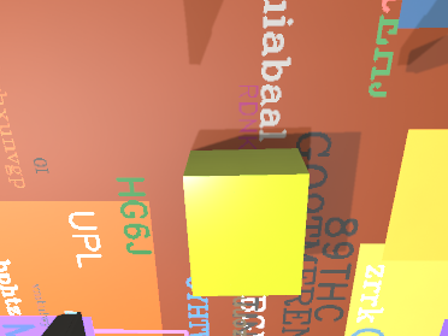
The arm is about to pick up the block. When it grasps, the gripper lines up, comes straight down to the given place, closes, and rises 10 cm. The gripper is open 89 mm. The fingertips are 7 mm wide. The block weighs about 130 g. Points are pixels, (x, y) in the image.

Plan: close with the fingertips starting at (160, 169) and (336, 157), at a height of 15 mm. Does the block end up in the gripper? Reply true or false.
true
